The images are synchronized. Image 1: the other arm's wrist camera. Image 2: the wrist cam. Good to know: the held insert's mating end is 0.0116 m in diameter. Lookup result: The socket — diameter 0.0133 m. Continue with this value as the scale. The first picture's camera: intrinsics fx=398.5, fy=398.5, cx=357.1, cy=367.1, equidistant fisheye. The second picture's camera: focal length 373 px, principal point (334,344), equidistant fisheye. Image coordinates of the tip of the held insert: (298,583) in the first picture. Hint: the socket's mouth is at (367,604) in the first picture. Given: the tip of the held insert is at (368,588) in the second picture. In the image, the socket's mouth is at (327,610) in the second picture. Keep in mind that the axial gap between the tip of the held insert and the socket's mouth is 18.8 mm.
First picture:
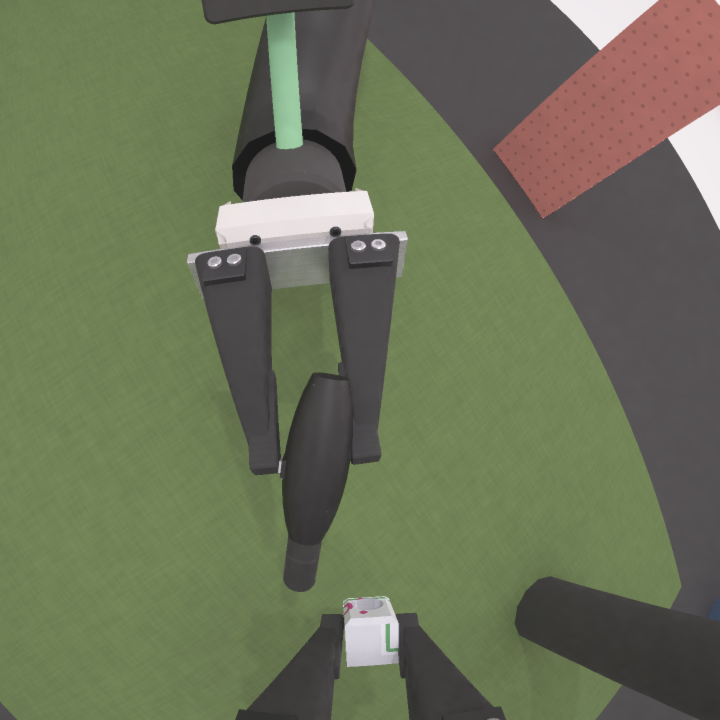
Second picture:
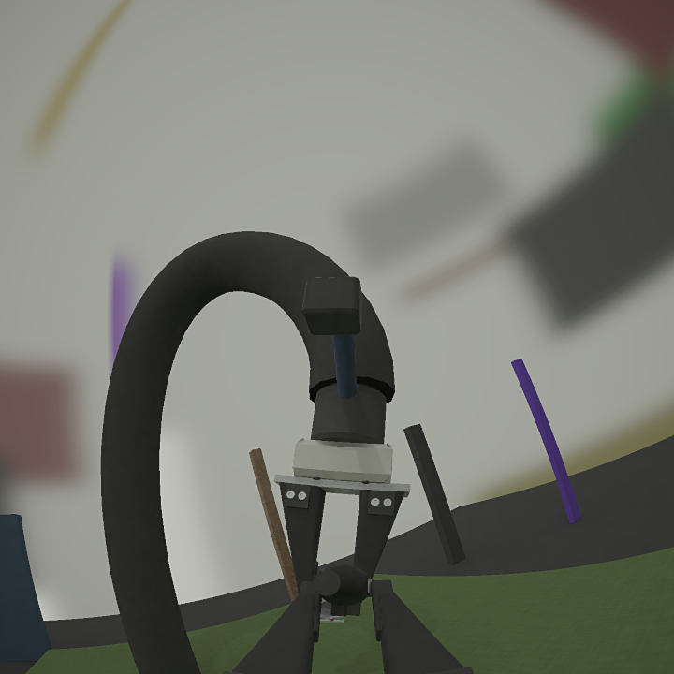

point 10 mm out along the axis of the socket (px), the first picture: (367,583)
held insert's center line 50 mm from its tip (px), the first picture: (317,459)
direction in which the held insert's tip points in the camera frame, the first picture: [-0.17, 0.98, 0.12]
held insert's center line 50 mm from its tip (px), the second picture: (345,585)
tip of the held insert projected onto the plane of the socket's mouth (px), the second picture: (369,580)
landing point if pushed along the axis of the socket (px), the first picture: (301,627)

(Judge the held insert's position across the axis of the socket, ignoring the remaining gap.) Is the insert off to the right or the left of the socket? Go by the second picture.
It's off to the right.

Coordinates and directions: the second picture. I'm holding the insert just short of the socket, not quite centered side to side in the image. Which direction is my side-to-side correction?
Leftward.

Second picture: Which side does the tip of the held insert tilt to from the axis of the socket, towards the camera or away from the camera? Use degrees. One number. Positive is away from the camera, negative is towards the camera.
15

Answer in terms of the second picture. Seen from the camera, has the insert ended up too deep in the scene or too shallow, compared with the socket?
Too shallow

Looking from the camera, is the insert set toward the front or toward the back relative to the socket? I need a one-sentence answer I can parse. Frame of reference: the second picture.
It is set toward the front.

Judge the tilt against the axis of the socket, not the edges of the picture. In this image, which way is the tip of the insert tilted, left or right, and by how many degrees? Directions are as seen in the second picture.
Right, 15 degrees

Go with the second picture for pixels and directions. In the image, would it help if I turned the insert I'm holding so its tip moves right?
No
